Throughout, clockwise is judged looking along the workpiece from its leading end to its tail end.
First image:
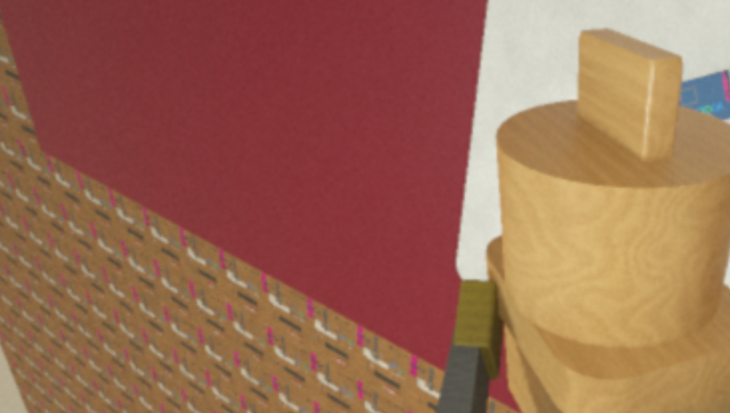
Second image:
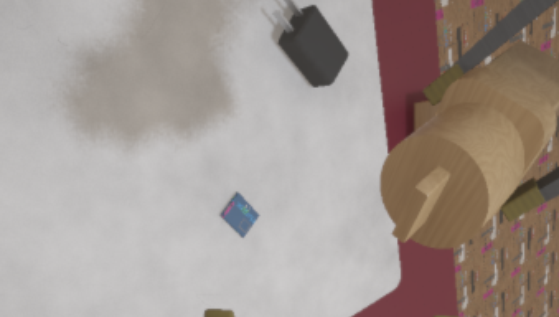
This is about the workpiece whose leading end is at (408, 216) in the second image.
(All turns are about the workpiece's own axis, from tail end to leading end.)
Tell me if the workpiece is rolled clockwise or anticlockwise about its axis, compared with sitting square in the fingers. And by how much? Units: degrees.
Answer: 26° anticlockwise
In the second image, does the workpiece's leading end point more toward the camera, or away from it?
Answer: toward
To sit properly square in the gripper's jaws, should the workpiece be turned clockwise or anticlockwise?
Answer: clockwise
